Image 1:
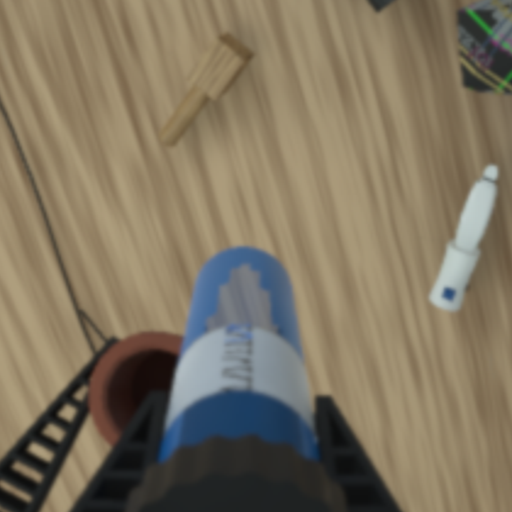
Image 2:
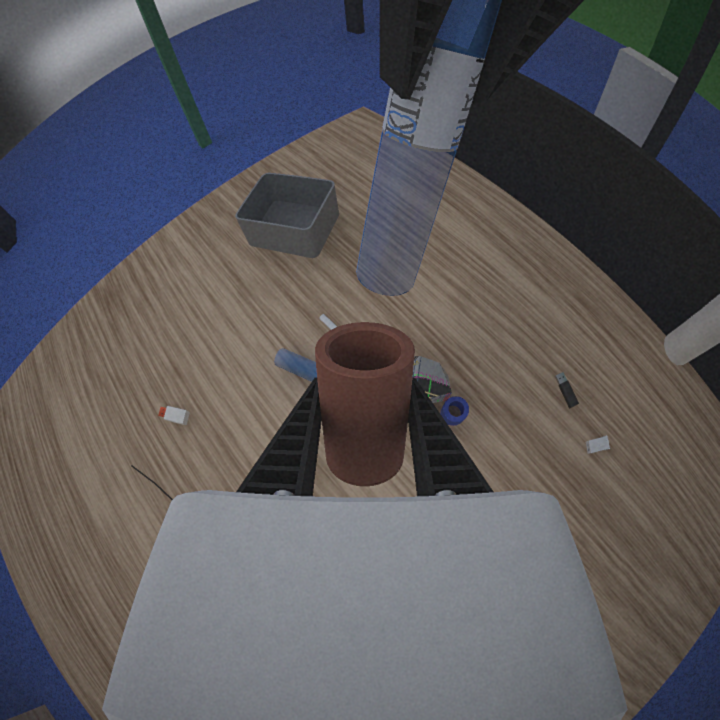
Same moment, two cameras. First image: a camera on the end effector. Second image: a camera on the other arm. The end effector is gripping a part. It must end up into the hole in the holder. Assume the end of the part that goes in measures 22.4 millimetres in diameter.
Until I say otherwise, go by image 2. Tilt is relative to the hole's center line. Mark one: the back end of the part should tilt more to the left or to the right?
left
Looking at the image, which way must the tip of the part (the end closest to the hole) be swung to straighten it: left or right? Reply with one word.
right
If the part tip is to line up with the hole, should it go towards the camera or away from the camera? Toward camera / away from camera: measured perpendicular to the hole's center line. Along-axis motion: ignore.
towards
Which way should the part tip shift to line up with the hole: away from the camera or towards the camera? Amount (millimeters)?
towards, 31.6 mm
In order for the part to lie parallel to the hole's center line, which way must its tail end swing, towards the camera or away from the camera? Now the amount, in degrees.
away, 17.8°
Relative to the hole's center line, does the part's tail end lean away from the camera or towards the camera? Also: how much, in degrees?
towards, 17.8°
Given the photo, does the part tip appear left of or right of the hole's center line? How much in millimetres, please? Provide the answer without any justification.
right, 6.7 mm
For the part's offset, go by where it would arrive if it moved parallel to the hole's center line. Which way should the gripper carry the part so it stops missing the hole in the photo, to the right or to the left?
It should carry it to the left.
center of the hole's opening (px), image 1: [154, 397]
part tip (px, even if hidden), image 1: [243, 293]
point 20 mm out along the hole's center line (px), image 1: [145, 402]
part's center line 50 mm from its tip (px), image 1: [241, 373]
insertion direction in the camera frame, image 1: [0.01, 0.00, 1.00]
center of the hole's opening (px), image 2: [364, 346]
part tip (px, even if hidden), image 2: [385, 277]
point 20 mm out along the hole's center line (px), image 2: [364, 289]
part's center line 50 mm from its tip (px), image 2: [415, 155]
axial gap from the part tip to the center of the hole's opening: 10.7 mm
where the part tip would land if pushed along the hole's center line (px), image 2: [384, 302]
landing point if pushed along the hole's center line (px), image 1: [243, 296]
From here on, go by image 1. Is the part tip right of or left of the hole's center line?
right
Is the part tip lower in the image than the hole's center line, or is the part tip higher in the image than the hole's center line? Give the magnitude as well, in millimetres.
higher, 24.3 mm
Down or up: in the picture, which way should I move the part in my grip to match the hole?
down
